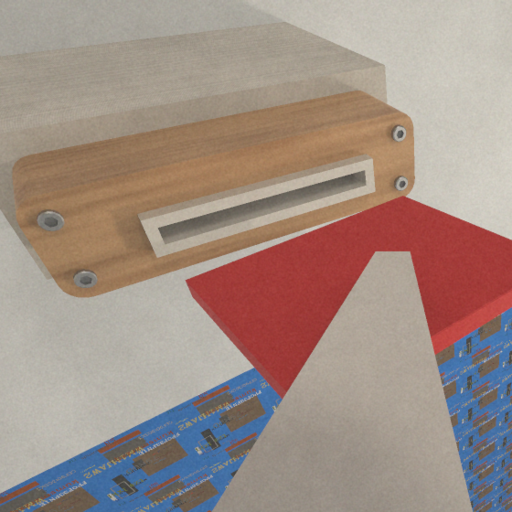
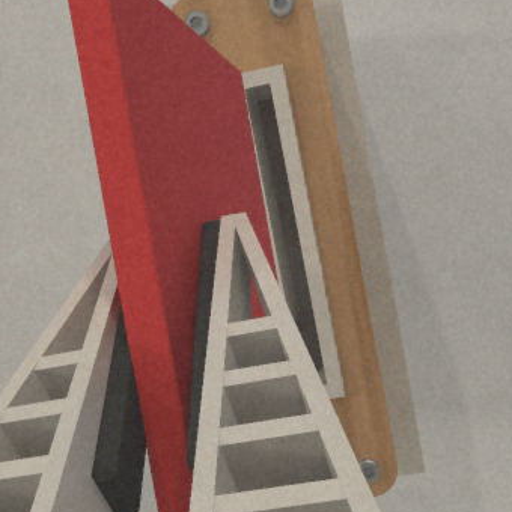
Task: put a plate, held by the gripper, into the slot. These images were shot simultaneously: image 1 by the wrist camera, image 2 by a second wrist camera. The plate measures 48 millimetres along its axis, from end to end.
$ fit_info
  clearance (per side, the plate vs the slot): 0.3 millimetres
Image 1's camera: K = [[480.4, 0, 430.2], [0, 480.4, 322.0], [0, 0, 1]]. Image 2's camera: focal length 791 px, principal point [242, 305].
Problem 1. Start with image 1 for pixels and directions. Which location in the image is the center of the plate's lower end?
[309, 240]
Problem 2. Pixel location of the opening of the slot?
[273, 204]
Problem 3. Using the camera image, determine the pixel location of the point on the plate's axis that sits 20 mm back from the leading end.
[358, 271]
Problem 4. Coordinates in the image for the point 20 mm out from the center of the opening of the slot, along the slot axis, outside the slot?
[304, 238]
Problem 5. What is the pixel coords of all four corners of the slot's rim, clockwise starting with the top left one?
[157, 227], [364, 170], [366, 185], [165, 244]
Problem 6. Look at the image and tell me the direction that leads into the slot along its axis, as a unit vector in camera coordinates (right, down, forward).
[-0.57, -0.55, 0.61]
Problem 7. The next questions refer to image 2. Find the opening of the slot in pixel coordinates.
[286, 239]
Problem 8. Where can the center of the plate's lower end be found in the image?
[260, 255]
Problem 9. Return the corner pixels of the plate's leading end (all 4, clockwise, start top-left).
[216, 79], [241, 72], [304, 432], [278, 435]
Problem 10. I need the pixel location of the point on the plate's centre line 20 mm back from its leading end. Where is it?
[221, 253]
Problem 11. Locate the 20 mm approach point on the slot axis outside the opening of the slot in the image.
[276, 247]
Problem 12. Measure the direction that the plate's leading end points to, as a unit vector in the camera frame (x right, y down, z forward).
[0.26, -0.05, 0.96]
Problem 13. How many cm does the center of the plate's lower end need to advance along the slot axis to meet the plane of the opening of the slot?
2.5 cm
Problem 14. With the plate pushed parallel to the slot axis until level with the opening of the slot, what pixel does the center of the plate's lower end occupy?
[275, 244]
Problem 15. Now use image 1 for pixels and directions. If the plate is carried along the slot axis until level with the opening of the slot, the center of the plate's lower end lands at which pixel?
[269, 197]
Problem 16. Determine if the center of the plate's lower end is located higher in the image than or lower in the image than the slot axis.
higher
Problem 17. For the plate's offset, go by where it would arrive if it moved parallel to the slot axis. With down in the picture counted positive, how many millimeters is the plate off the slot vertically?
-2 mm
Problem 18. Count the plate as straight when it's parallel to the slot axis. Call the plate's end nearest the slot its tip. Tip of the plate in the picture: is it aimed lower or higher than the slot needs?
lower
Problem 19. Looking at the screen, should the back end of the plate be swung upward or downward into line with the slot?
downward
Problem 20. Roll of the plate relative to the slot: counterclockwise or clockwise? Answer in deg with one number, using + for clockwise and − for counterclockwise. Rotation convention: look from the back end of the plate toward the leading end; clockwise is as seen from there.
0
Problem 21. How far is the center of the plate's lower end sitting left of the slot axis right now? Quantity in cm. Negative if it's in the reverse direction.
0.0
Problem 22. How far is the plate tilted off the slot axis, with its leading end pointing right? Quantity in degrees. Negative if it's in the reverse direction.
-6
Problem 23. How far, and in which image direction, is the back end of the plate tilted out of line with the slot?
6° to the right
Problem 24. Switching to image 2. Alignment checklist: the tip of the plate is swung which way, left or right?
right
